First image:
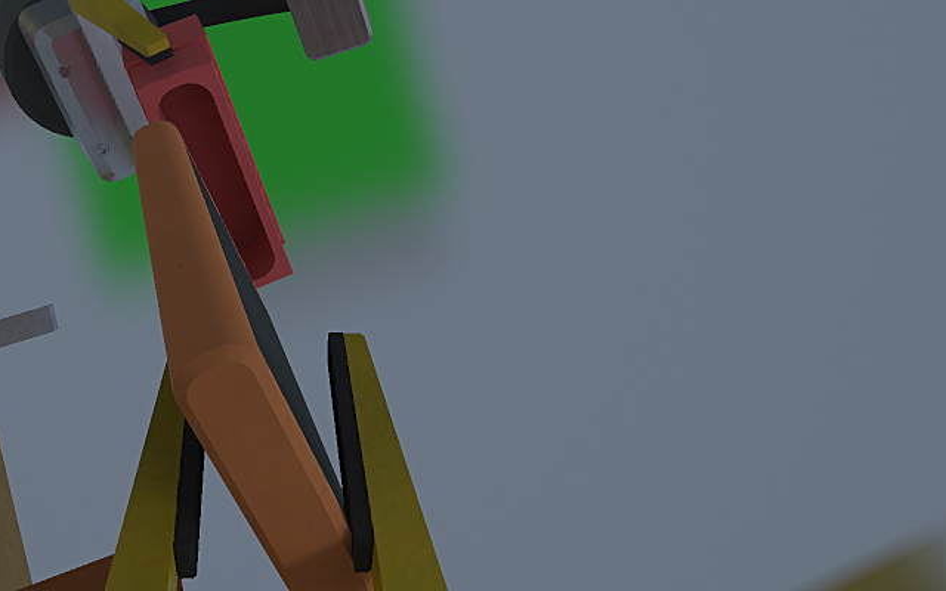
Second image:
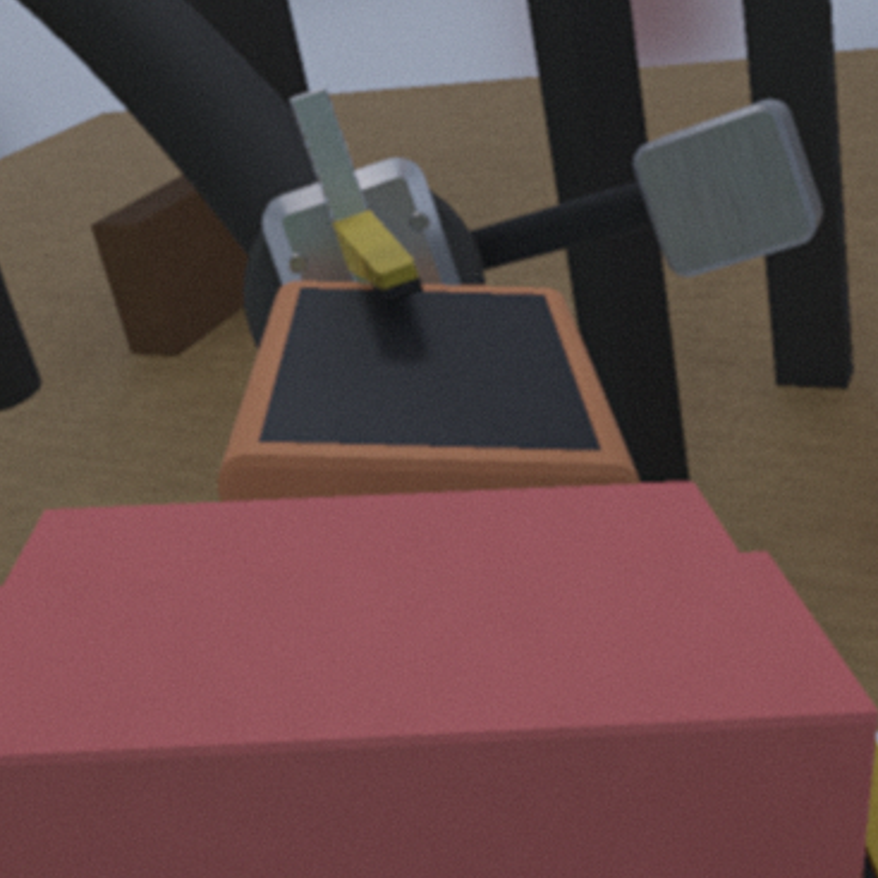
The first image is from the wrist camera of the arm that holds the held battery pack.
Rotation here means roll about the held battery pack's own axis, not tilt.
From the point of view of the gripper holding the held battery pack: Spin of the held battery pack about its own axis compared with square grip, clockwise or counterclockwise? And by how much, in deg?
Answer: 21° counterclockwise
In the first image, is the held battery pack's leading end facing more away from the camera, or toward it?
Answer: away
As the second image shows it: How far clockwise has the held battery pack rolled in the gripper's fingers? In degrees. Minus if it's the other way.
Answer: 21
